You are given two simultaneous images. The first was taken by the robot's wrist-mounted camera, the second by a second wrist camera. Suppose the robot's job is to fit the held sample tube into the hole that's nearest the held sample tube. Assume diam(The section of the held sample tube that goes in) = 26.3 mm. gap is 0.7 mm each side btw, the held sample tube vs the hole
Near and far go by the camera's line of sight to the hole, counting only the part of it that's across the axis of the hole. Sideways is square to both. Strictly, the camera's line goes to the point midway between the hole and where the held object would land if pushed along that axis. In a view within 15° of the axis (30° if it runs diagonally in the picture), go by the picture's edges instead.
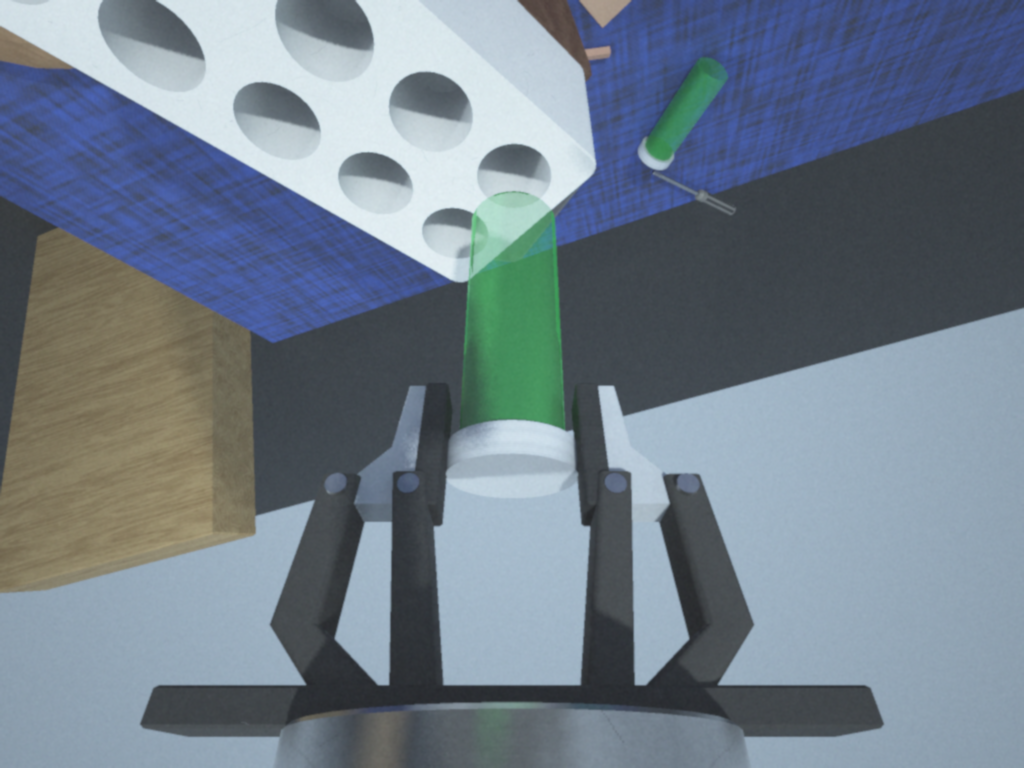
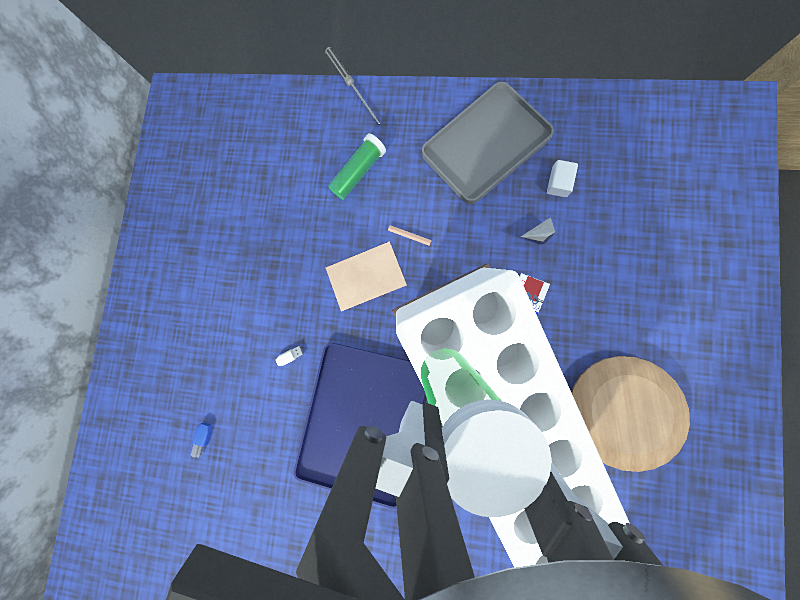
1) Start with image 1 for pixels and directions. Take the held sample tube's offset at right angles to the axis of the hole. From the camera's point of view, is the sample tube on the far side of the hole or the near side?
The near side

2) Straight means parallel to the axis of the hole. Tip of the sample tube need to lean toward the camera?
No
